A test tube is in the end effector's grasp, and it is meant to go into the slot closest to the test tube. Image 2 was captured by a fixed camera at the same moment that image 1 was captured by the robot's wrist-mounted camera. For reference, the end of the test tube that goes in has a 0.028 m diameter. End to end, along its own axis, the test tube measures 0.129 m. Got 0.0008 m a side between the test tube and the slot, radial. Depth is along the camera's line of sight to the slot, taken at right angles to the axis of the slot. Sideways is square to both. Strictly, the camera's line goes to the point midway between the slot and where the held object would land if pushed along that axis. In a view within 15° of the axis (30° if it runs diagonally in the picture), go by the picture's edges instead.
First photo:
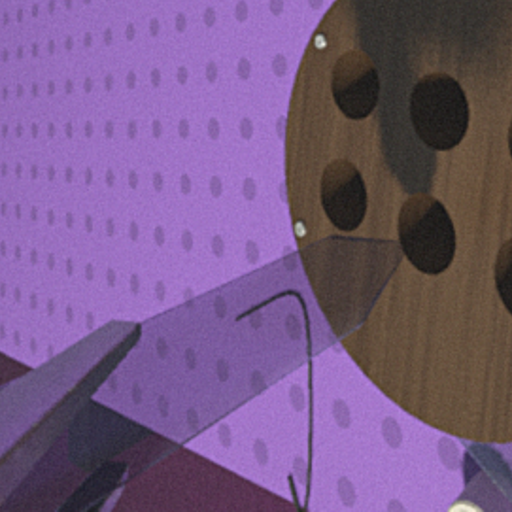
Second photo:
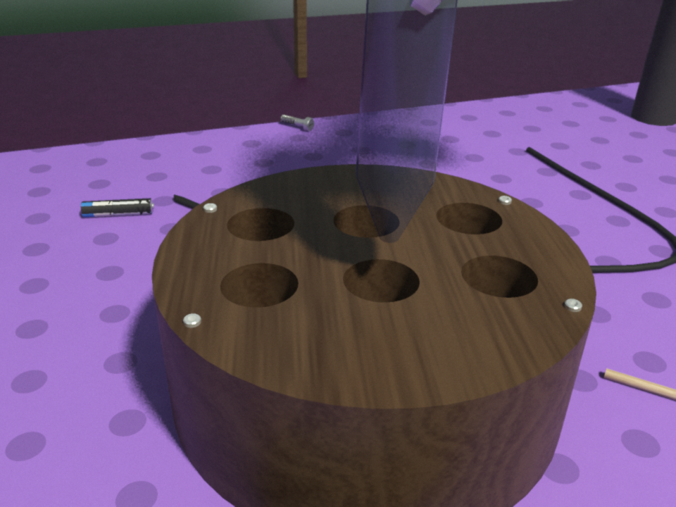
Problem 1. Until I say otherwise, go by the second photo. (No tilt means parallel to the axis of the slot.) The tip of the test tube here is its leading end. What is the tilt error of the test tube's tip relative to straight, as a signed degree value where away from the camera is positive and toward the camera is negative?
-2°
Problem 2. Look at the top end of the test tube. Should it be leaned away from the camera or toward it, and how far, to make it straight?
Toward the camera, 2 degrees
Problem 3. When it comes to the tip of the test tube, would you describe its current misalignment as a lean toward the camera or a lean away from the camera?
Toward
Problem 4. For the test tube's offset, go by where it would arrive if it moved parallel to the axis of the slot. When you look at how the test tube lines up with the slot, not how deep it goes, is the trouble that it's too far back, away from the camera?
Yes
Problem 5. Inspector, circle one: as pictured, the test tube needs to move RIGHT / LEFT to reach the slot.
Left
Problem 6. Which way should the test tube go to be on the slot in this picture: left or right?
left
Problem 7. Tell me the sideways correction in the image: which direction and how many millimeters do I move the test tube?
Left, 2 mm
